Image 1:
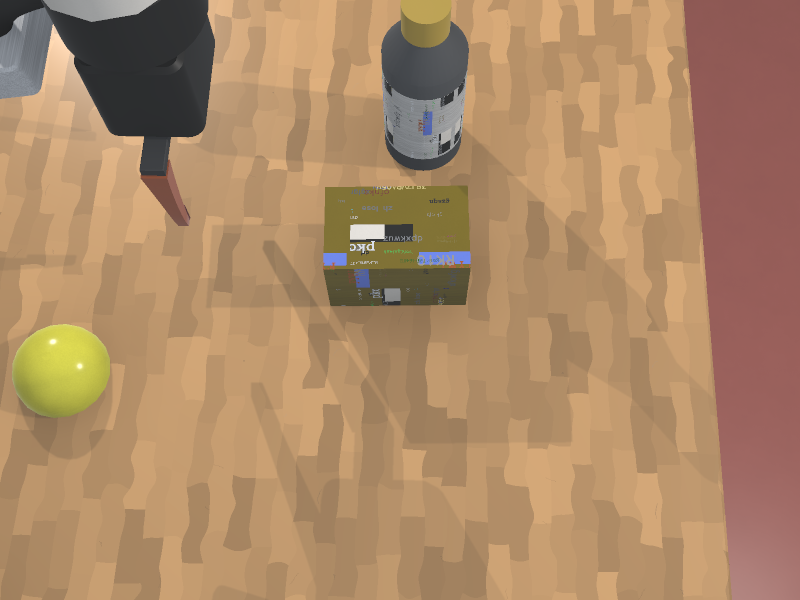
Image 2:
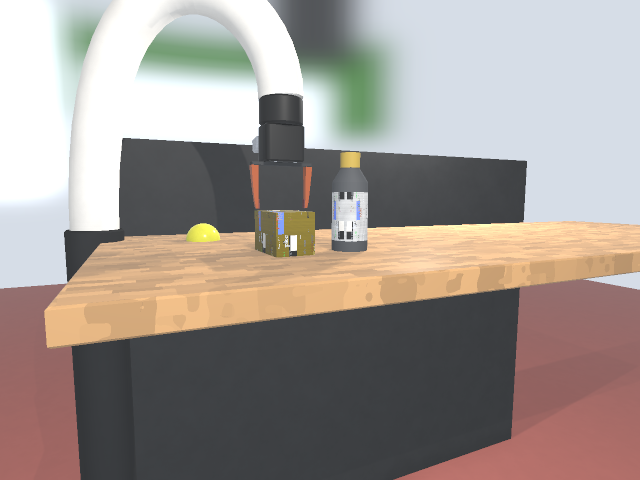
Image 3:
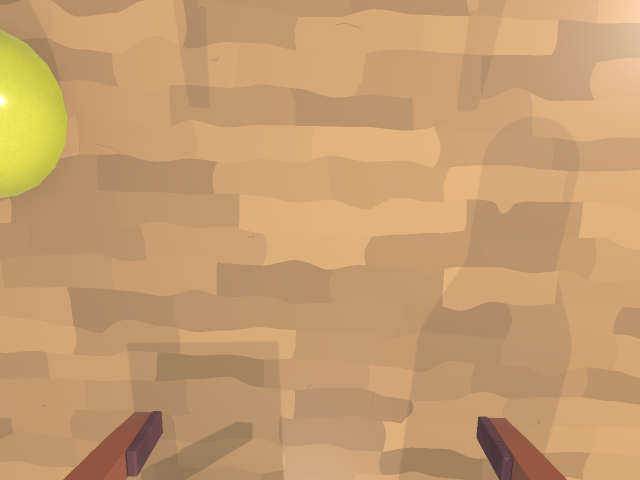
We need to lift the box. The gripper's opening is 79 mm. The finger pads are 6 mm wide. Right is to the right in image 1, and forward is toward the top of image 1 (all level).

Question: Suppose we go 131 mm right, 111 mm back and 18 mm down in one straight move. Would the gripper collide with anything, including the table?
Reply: Yes.
